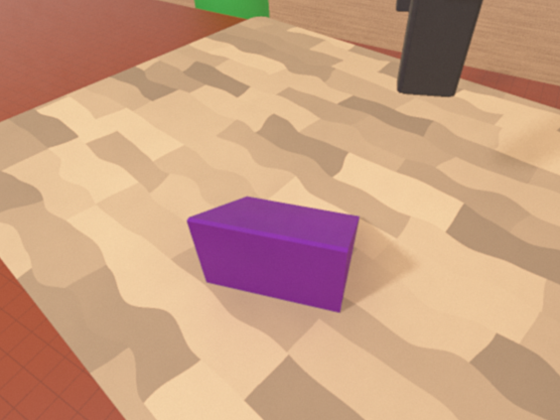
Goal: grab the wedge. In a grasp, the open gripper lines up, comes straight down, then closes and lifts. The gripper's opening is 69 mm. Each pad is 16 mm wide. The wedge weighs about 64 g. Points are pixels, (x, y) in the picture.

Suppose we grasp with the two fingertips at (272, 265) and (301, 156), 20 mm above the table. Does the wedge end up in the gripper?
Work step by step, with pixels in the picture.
Way in: a finger hits the wedge at (292, 242).
Answer: No.
